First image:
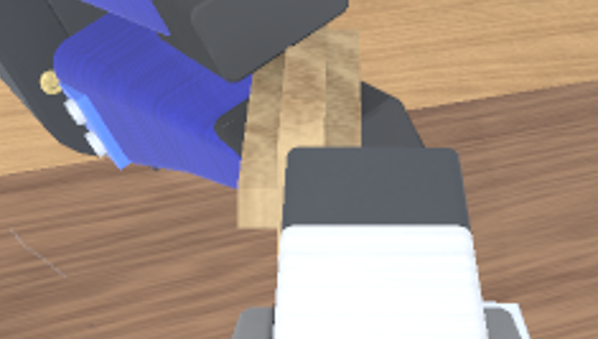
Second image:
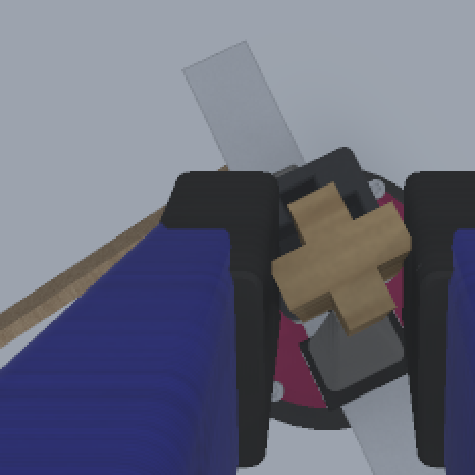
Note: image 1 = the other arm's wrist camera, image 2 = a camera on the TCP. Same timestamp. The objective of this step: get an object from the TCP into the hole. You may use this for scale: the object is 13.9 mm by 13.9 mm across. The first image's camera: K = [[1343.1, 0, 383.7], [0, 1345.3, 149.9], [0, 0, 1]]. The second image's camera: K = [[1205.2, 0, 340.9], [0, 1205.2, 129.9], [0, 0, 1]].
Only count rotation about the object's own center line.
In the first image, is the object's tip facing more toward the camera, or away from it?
toward
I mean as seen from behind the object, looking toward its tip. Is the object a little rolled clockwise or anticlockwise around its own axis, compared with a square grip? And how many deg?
26.7 degrees anticlockwise
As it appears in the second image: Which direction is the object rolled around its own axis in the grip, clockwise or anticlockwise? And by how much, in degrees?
26.7 degrees anticlockwise
